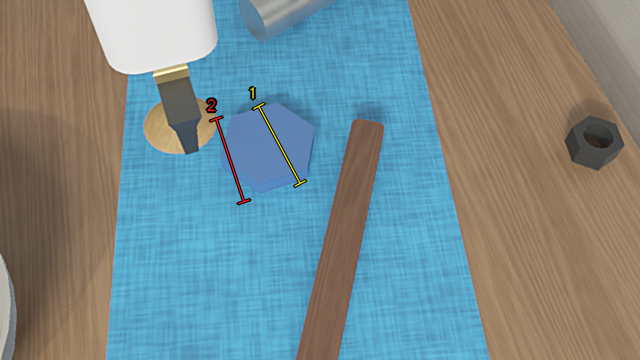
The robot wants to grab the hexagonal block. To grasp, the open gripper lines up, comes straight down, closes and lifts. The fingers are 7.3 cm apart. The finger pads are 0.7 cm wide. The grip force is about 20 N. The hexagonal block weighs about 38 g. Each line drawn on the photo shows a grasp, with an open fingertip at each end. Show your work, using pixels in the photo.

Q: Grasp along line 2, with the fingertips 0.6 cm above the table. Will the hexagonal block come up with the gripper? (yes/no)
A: Open fingertips: [216, 118] and [243, 201]
Way in: clear.
The fingers overlap it by 0.7 cm from their tips.
They meet a corner or a slope.
That's too steep for friction to hold.
Answer: no
